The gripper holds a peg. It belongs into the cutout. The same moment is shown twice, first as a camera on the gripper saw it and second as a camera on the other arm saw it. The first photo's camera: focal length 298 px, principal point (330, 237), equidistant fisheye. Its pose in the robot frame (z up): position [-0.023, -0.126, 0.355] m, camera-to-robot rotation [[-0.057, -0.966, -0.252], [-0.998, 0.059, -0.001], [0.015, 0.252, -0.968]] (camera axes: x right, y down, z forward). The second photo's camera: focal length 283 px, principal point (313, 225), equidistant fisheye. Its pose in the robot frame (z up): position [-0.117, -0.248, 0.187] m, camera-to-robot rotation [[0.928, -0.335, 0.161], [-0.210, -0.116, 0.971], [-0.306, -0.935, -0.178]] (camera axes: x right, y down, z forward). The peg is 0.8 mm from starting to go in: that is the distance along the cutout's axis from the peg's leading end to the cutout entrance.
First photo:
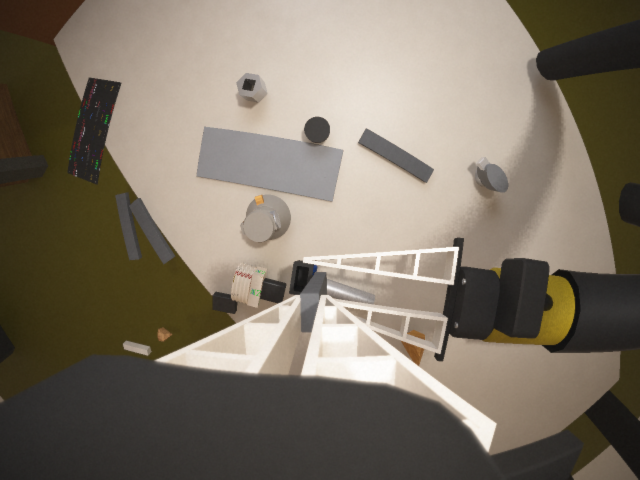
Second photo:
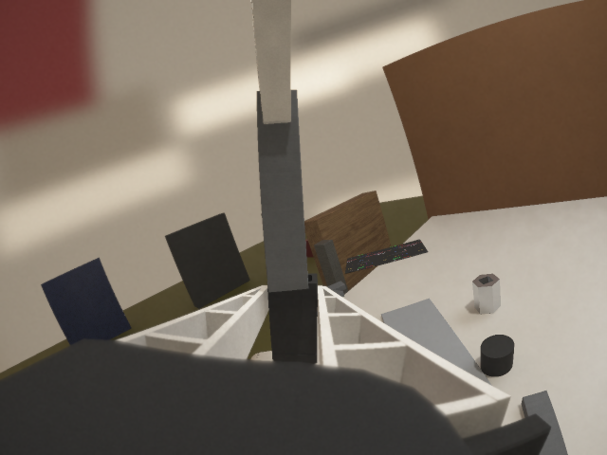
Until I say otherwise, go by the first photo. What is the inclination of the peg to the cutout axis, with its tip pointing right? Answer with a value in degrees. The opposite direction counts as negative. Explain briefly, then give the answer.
Tip at (321, 284)
50 mm back along its center line: (316, 295)
If it were straight, that would be at (322, 292)
The difference has a component of 5.5 px left
At about 1.6 px/mm, that's 5.5 / 1.6 = 3.4 mm
Its back end leans asin(3.4 / 50) = 4° that way, so its tip points right
Answer: +4

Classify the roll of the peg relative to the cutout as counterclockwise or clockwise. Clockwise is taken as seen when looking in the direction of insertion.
counterclockwise

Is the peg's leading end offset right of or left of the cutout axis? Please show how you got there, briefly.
Tip at (321, 284), cutout at (301, 279)
Gap along the axis ≈ 0.8 mm
Pushed straight in, it lands at (321, 284)
Its miss has a component of 20.1 px right
Scale that way ≈ 1.26 px/mm
Offset = 20.1 / 1.26 = 16.0 mm
Answer: right

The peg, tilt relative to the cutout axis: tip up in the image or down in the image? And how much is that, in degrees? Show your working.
Tip at (321, 284)
50 mm back along its center line: (316, 295)
If it were straight, that would be at (322, 292)
The difference has a component of 3.7 px down in the image
At about 1.58 px/mm, that's 3.7 / 1.58 = 2.3 mm
Its back end leans asin(2.3 / 50) = 3° that way, so its tip points up in the image
Answer: up, 3°

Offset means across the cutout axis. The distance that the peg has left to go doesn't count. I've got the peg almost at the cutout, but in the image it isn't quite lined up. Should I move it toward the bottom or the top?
top

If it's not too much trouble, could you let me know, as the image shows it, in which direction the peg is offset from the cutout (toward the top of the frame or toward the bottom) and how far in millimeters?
Toward the bottom of the frame, 3.8 mm

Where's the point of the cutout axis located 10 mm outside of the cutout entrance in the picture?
(300, 280)

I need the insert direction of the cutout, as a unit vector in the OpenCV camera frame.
[-0.04, 0.06, 1.00]

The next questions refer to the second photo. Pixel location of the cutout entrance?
(293, 278)

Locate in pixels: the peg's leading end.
(288, 287)

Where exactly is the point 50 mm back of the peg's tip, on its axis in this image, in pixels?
(280, 185)

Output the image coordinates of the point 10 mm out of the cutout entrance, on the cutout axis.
(292, 260)

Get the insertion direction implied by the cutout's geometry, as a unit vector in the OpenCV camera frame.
[0.00, 0.99, 0.17]

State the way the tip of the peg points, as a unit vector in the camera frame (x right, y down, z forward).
[0.06, 0.99, 0.10]

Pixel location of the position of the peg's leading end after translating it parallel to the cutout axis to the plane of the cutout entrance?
(288, 289)

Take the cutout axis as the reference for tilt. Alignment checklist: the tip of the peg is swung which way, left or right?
right

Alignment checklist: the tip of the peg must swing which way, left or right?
left

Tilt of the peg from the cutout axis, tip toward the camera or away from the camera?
toward
